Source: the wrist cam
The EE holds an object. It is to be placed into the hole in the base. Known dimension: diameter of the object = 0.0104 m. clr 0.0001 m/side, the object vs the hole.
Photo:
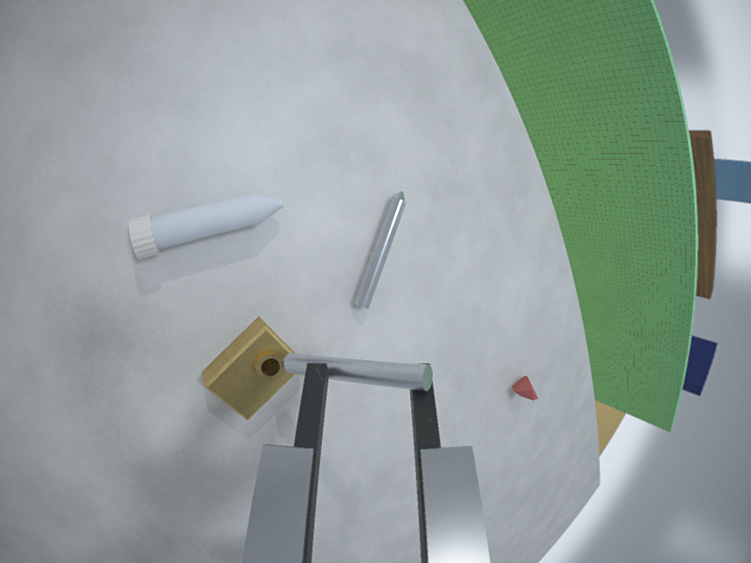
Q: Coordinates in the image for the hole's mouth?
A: (270, 367)
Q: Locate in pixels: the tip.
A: (282, 361)
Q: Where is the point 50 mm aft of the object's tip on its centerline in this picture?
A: (366, 372)
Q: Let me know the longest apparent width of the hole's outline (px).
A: 19 px
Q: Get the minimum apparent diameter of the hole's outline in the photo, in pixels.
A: 17 px
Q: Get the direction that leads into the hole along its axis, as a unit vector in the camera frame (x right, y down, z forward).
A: [-0.50, -0.19, 0.85]
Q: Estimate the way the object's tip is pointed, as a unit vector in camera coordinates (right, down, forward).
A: [-0.86, 0.04, 0.51]
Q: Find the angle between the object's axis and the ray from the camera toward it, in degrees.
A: 45°
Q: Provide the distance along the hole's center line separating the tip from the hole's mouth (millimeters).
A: 11 mm
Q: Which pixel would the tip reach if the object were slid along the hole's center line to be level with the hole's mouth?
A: (276, 353)
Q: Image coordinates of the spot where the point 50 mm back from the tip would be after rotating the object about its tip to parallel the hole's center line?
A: (318, 410)
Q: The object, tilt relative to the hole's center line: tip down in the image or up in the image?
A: down
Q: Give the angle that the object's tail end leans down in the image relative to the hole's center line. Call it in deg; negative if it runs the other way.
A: -9
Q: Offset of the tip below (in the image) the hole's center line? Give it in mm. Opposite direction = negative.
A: -7
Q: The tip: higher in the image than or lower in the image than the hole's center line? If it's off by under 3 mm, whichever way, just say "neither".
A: higher
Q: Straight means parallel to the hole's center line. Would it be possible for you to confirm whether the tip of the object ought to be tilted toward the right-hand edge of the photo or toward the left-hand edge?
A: It ought to be tilted toward the right-hand edge.
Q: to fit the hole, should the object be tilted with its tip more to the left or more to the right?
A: right
